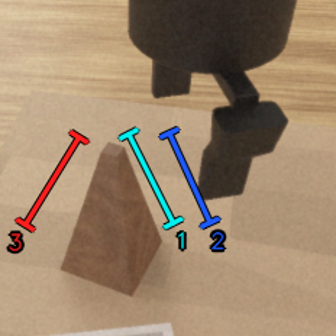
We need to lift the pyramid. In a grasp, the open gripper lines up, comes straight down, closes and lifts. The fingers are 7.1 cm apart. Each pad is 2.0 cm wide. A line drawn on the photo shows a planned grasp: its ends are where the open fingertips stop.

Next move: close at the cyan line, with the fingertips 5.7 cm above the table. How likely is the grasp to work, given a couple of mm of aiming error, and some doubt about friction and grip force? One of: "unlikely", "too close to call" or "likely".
unlikely
